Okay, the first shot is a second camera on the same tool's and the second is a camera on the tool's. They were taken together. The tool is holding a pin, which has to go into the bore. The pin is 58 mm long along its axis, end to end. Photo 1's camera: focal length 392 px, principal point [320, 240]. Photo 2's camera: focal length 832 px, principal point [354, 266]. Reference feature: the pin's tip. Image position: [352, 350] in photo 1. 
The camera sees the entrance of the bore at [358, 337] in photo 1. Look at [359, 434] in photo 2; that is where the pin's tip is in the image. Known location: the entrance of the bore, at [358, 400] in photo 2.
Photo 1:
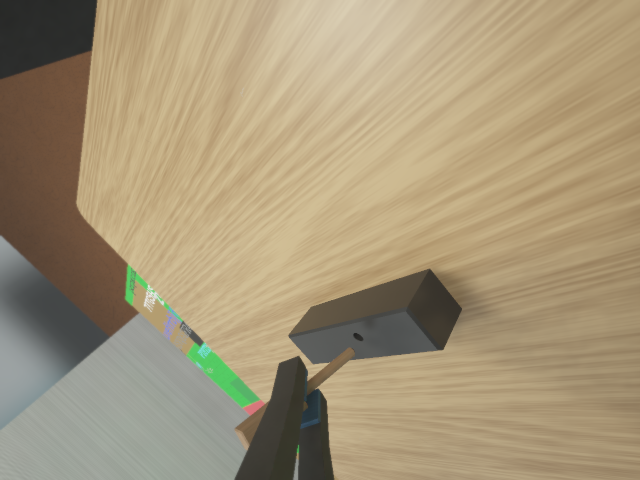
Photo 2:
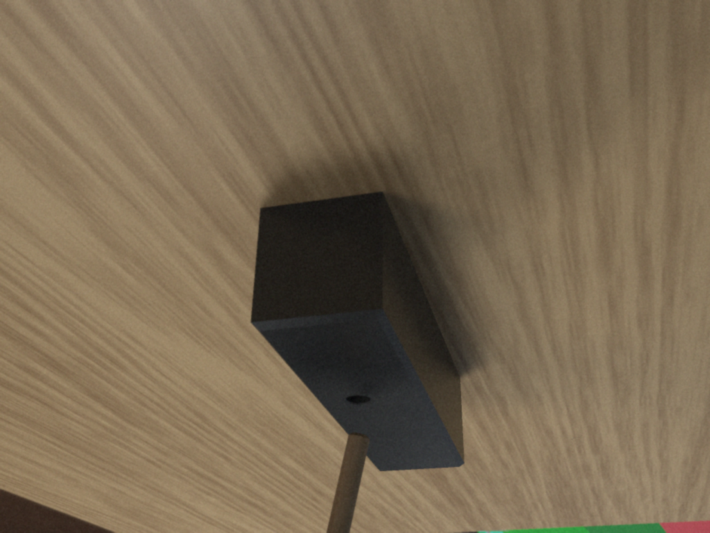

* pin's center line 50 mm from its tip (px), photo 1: [261, 426]
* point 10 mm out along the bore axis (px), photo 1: [347, 353]
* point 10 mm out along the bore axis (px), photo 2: [357, 447]
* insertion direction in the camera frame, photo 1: [0.54, -0.58, 0.61]
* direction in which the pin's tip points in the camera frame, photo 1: [0.73, -0.41, 0.55]
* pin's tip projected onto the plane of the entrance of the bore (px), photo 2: [360, 397]
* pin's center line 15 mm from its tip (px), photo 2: [342, 510]

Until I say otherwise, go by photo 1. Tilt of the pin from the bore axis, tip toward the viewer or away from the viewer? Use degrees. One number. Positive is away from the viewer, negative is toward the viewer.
1.1

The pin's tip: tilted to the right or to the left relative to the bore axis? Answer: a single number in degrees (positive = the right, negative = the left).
15.0

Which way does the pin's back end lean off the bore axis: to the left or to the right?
left

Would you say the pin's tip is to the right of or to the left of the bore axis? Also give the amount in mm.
right, 1.2 mm

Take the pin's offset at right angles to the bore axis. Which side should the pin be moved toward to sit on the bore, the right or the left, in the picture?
left
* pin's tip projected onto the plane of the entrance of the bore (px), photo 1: [360, 338]

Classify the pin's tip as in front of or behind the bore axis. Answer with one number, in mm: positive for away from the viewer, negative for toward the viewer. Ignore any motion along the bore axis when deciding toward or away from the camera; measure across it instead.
-0.7
